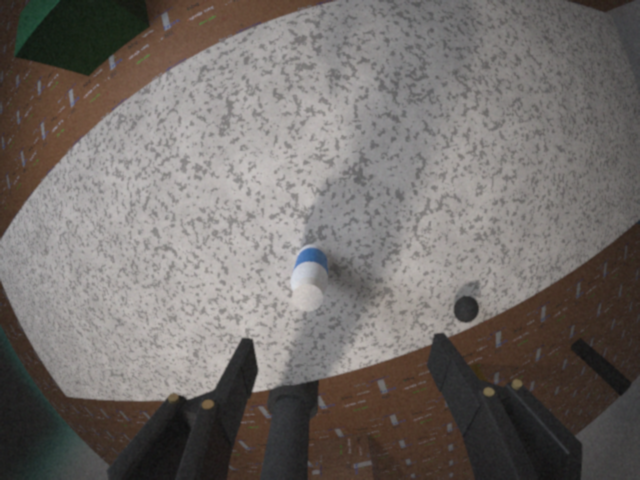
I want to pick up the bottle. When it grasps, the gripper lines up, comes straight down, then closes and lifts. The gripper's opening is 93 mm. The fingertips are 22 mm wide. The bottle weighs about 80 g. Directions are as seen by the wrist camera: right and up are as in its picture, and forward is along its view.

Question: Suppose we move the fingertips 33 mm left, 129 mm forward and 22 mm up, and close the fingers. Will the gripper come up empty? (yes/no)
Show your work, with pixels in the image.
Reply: Open fingertips: [252, 278] and [346, 278]
Their height above the table: 87 mm
Way in: clear.
The fingers overlap it by 24 mm from their tips.
Width at the pads: 33 mm
Once gripped, the pads press on it about 15° from head-on.
Weight: about 80 g
Center of mass: [310, 273], 7 mm horizontally from the middle of where it's gripped
The pads can hold that.
Answer: no

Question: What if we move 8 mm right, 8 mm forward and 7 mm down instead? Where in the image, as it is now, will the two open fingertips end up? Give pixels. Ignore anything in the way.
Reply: [273, 362] and [436, 355]

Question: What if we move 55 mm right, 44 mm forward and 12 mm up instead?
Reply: [351, 312] and [474, 303]

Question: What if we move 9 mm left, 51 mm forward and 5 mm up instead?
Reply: [259, 319] and [391, 317]

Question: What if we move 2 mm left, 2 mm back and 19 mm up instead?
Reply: [249, 321] and [432, 317]

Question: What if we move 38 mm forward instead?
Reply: [269, 331] and [408, 328]

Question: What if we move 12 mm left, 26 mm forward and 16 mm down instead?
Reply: [249, 359] and [395, 358]

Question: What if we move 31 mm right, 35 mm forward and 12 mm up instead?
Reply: [315, 317] and [452, 310]

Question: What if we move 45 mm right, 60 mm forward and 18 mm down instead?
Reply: [334, 345] and [449, 336]
